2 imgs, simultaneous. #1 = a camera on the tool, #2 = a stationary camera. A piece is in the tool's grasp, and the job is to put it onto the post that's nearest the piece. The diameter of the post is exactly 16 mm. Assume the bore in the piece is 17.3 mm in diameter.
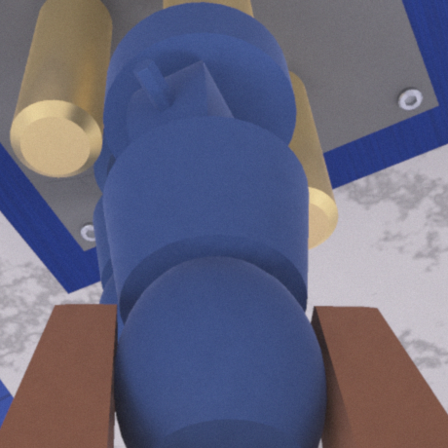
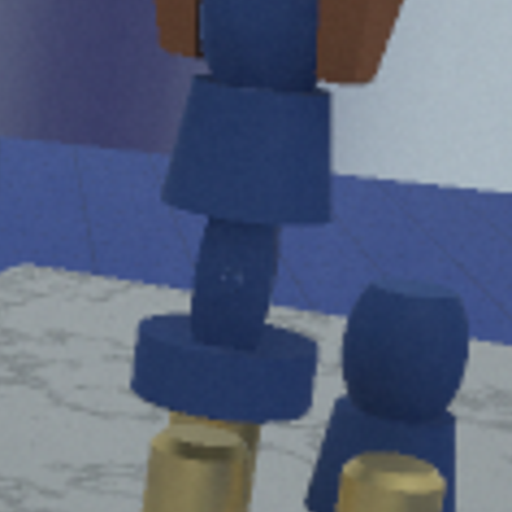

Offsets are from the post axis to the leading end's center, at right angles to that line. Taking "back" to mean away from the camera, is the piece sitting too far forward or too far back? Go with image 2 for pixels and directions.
too far forward
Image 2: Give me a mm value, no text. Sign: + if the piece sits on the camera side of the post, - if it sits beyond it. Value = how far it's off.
2.7
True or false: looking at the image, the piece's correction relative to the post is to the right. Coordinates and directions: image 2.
False
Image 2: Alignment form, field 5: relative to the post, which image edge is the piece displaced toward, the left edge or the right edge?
Right edge
